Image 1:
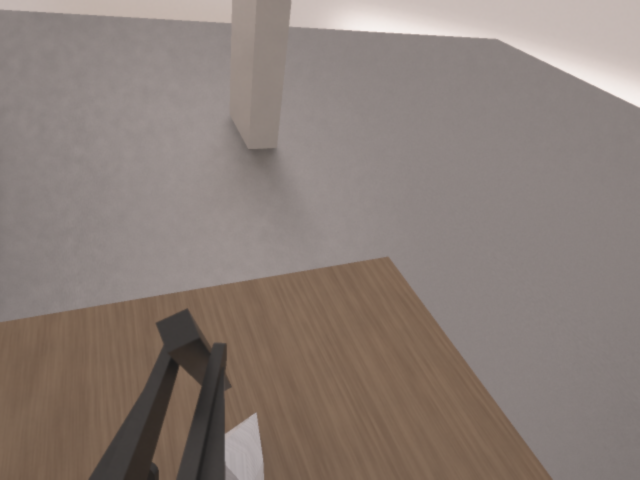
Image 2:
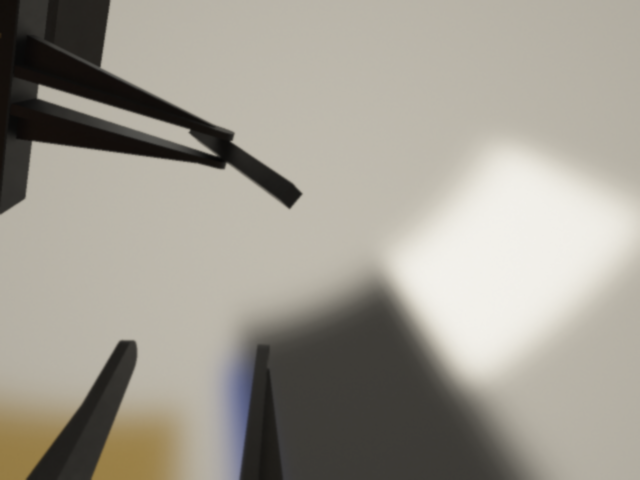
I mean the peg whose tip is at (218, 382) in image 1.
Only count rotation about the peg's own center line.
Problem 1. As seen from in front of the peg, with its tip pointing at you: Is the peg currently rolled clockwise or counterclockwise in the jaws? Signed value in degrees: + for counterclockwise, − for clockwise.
-29.3
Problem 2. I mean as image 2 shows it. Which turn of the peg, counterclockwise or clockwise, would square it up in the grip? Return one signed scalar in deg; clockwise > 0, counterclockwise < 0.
-29.3
